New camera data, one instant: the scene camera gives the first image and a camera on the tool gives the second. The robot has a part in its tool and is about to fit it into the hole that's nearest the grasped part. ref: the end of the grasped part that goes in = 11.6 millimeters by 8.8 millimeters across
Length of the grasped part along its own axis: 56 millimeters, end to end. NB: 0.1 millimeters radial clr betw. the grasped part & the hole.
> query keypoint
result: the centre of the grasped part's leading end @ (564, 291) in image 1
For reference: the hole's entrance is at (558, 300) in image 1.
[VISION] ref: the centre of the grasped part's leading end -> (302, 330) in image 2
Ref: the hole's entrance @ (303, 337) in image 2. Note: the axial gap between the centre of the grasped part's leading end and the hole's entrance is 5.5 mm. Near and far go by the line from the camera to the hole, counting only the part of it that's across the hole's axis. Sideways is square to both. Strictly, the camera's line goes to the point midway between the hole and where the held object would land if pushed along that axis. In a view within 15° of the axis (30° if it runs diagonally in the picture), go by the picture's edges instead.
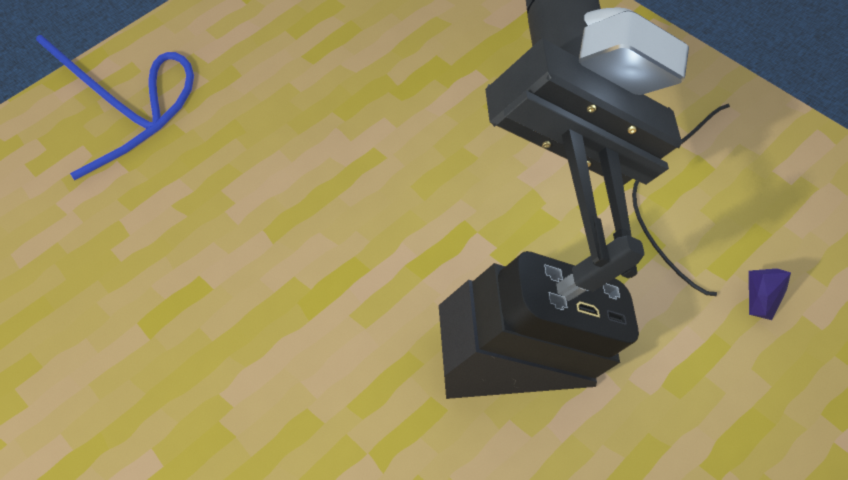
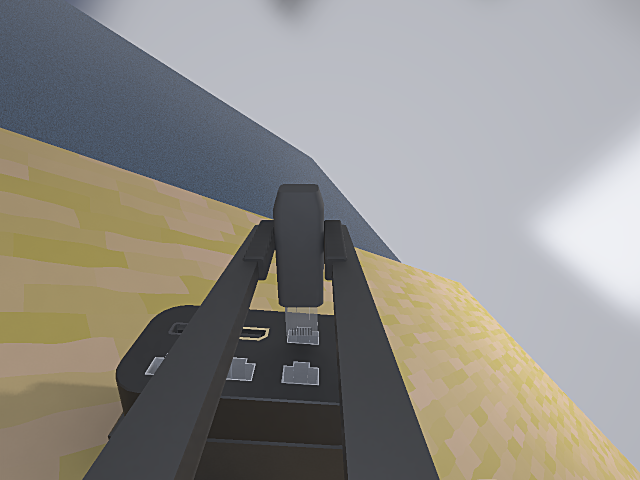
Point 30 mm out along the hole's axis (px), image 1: (591, 275)
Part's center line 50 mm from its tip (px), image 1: (628, 250)
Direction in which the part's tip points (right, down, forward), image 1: [-0.60, 0.48, 0.64]
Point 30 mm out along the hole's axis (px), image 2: (308, 271)
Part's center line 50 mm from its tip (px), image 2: (299, 205)
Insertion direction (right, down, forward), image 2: [-0.09, 0.91, 0.41]
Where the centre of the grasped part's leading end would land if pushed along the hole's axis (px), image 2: (301, 341)
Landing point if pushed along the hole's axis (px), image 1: (558, 296)

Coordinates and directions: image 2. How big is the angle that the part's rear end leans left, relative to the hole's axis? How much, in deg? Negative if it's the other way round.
5

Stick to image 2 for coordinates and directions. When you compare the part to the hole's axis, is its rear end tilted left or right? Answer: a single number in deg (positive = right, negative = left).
-5

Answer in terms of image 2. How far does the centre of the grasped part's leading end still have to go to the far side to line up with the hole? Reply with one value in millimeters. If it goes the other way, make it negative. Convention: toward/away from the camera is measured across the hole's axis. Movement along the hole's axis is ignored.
3

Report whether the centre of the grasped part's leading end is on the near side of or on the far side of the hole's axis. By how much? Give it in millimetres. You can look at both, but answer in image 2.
Near side, 3 mm

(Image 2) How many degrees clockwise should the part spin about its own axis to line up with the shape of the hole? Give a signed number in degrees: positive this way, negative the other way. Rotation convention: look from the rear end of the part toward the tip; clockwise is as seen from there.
0

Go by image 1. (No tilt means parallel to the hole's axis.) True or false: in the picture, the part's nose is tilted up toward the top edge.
True

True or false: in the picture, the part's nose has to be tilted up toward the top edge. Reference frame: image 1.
False
